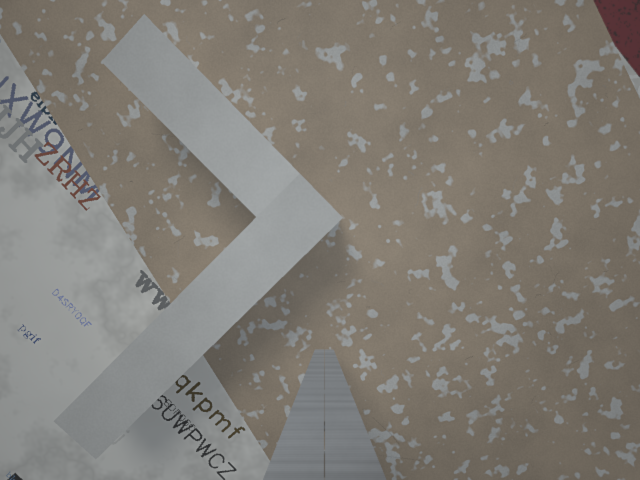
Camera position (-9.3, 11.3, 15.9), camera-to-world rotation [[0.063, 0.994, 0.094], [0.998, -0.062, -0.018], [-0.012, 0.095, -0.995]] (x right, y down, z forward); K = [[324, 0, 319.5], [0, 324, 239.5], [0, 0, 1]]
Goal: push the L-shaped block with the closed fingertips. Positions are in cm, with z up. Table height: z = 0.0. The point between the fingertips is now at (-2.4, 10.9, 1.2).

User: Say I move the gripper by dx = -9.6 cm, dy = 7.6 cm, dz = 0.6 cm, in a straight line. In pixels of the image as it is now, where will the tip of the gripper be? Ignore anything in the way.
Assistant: (488, 134)

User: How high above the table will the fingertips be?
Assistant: 1.8 cm

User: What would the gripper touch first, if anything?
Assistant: Nothing

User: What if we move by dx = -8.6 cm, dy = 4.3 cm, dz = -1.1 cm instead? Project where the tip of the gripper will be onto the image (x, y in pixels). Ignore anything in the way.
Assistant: (402, 168)

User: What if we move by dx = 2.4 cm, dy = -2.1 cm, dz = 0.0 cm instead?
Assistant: (282, 406)
